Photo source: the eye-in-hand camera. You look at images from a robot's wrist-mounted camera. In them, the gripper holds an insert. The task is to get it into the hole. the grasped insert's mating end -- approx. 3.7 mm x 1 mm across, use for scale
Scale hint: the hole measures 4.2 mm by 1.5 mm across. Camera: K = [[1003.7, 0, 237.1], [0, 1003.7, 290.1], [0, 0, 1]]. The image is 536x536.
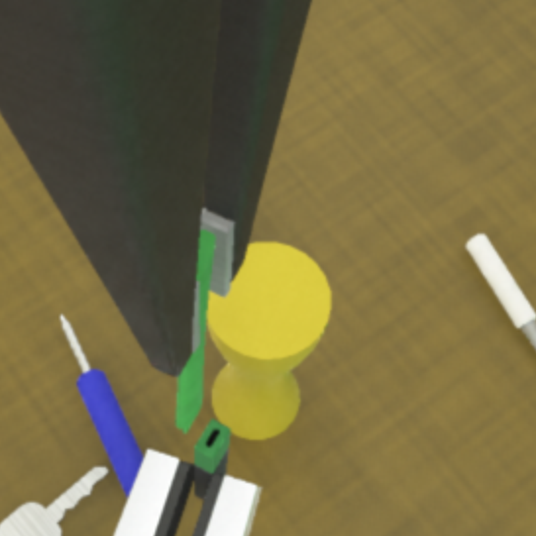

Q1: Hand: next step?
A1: Tilt the insert's tail end 2° towards the camera, pivoting on its leading end. Roll it 3° clockwise, as seen from its tail end. Move the insert 5 mm right. Then guide it straight in.

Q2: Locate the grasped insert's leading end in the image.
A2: (188, 428)

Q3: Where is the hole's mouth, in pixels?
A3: (212, 437)

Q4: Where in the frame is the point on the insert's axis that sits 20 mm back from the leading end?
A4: (190, 389)

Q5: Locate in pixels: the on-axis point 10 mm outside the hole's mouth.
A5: (213, 422)

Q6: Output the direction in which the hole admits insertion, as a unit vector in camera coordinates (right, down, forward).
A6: [-0.04, 0.43, 0.90]

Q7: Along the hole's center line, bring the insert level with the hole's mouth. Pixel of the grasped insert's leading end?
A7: (188, 437)

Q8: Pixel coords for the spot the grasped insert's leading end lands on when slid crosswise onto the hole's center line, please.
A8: (213, 429)
